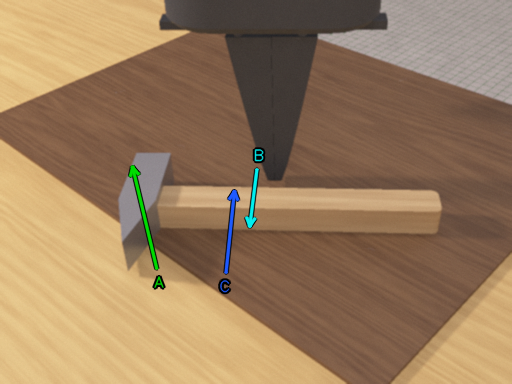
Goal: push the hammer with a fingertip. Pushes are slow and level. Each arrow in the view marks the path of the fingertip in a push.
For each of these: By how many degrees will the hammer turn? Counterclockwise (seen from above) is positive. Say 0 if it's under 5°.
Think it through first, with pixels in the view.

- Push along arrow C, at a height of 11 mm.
Center of mass: (161, 200)
Path: (226, 272) to (234, 191)
Looking along the push, its line passes 44 mm right of the center of mass.
Pushing on the right turns it counterclockwise.
Answer: 31
